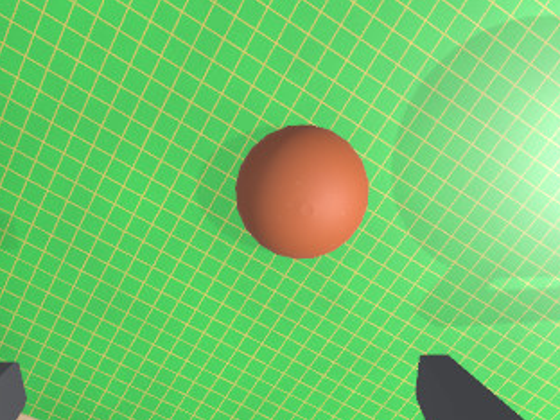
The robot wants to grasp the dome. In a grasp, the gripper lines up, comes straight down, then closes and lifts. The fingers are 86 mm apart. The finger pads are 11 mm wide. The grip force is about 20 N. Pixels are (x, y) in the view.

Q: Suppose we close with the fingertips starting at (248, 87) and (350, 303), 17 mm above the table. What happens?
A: It slips out of the fingers as they lift.
